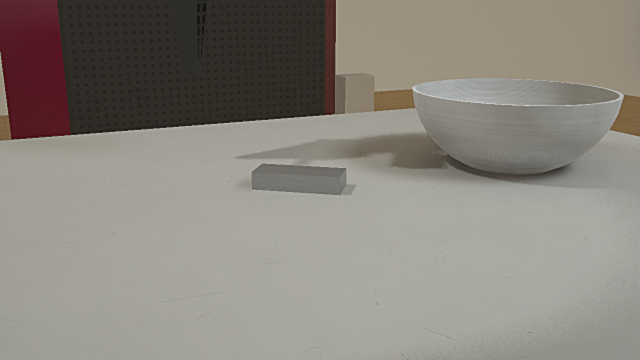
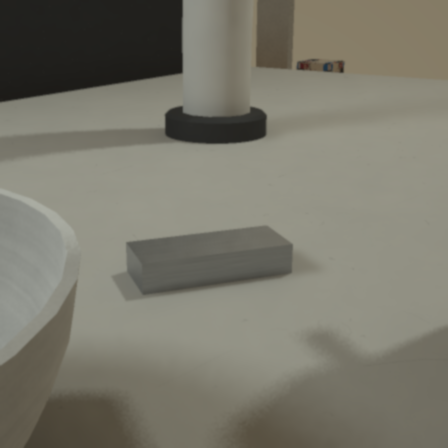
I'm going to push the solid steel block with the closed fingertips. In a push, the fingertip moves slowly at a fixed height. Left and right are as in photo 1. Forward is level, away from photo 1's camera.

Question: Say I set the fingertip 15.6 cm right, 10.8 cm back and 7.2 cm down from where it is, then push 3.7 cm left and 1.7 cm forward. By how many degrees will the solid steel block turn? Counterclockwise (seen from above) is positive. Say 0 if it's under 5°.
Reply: 0
